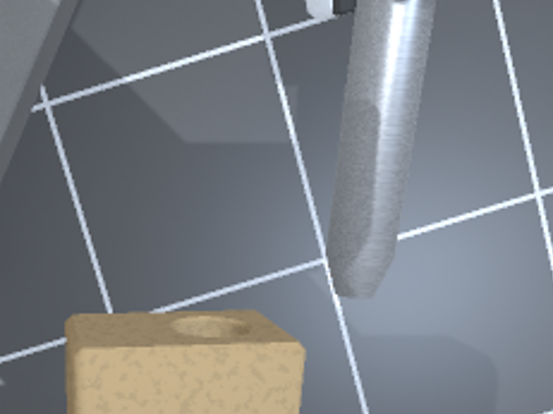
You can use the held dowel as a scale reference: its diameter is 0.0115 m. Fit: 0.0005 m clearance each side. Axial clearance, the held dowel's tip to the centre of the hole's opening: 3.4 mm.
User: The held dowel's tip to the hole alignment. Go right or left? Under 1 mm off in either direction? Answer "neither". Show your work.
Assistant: Tip at (353, 294), hole at (211, 326)
Gap along the axis ≈ 3.4 mm
Pushed straight in, it lands at (351, 312)
Its miss has a component of 138.3 px right
Scale that way ≈ 5.92 px/mm
Offset = 138.3 / 5.92 = 23.4 mm
Answer: Left

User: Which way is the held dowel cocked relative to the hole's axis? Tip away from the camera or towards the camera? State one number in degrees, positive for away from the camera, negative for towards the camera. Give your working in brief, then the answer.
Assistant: If it were straight, the held dowel would be seen about 79° from end-on
It's seen about 78° from end-on
Its rear end leans 79 - 78 = 1° towards the camera, so its tip points away from the camera
Answer: 1

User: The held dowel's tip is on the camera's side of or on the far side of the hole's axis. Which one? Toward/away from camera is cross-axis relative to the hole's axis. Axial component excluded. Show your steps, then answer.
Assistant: Tip at (353, 294), hole at (211, 326)
Gap along the axis ≈ 3.4 mm
Pushed straight in, it lands at (351, 312)
Its miss has a component of 23.0 px away from the camera
Scale that way ≈ 1.37 px/mm
Offset = 23.0 / 1.37 = 16.8 mm
Answer: Far side

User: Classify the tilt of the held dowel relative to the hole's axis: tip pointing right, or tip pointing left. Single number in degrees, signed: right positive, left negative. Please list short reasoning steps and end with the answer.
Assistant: Tip at (353, 294)
30 mm back along its center line: (379, 114)
If it were straight, that would be at (376, 114)
The difference has a component of 2.6 px right
At about 6.47 px/mm, that's 2.6 / 6.47 = 0.4 mm
Its rear end leans asin(0.4 / 30) = 1° that way, so its tip points left
Answer: -1

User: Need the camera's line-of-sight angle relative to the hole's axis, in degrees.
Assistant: 75°

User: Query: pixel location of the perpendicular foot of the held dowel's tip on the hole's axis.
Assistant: (212, 306)
